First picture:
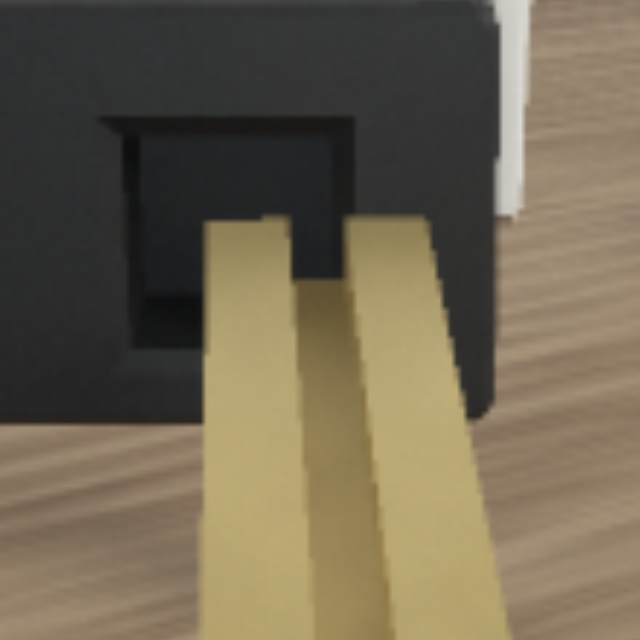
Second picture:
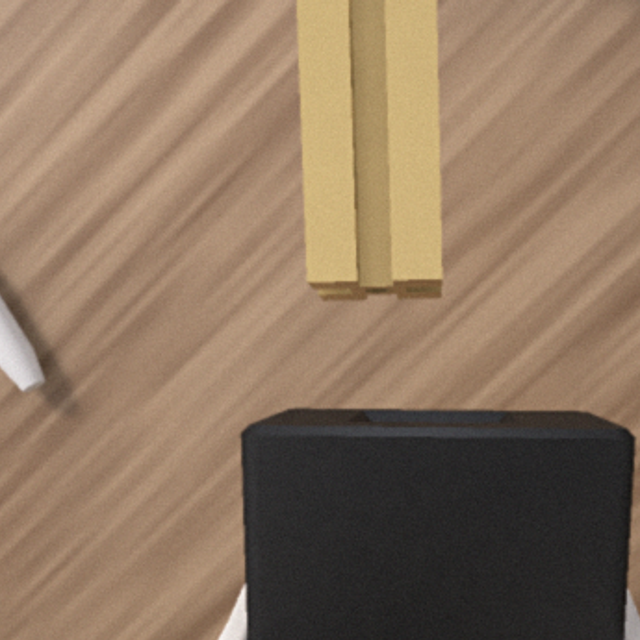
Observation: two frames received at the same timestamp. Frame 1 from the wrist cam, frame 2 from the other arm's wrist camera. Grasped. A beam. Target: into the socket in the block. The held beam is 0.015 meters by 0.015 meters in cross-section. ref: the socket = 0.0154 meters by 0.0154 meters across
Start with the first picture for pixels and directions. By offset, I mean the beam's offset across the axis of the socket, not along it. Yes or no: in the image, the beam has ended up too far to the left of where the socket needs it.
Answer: No
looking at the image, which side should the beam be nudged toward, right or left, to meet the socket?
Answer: left
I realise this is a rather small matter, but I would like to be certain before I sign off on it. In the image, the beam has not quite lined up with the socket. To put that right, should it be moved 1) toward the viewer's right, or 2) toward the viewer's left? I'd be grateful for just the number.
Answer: 2
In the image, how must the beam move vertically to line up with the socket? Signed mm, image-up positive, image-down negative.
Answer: +2.4 mm
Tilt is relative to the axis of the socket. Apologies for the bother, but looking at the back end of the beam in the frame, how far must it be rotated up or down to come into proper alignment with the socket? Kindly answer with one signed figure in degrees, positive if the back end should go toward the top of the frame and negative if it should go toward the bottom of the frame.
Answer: +5°
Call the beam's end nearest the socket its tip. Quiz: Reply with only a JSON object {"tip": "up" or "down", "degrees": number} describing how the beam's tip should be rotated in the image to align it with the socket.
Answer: {"tip": "down", "degrees": 5}
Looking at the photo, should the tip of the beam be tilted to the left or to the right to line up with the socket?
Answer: To the right.
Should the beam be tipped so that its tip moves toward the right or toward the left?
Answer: Its tip should move toward the right.
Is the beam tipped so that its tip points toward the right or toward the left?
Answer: Its tip points toward the left.
